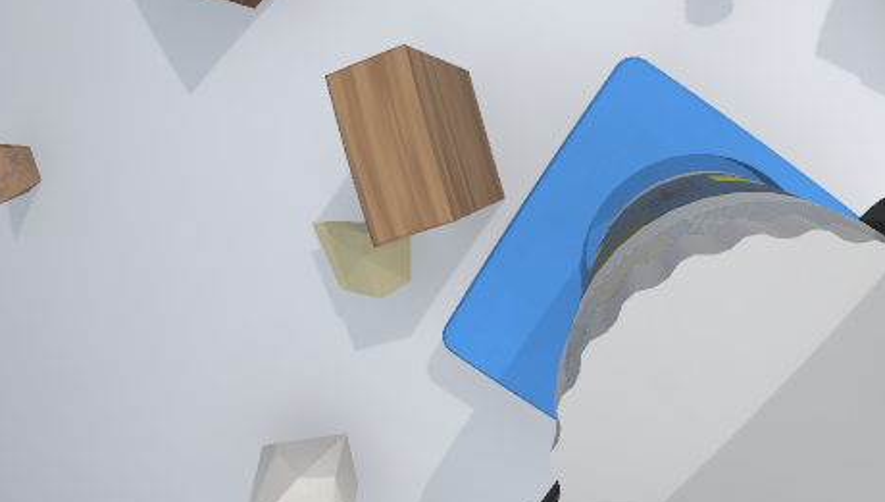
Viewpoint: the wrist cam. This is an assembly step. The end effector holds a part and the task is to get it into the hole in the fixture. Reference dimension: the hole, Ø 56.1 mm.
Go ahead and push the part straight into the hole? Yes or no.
Yes. It's lined up and straight, so guide it straight in.

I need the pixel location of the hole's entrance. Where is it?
(699, 273)

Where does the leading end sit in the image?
(706, 285)

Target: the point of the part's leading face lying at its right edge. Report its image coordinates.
(807, 284)

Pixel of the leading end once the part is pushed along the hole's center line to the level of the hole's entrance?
(700, 275)

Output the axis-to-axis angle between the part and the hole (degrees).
0°
